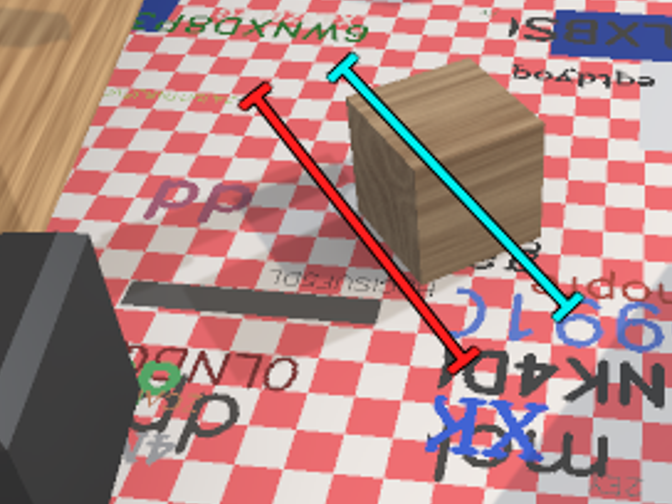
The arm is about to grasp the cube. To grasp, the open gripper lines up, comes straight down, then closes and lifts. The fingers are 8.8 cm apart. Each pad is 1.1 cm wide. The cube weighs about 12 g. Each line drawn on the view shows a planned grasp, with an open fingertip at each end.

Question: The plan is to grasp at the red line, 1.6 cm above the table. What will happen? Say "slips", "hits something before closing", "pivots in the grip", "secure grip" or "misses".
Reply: misses
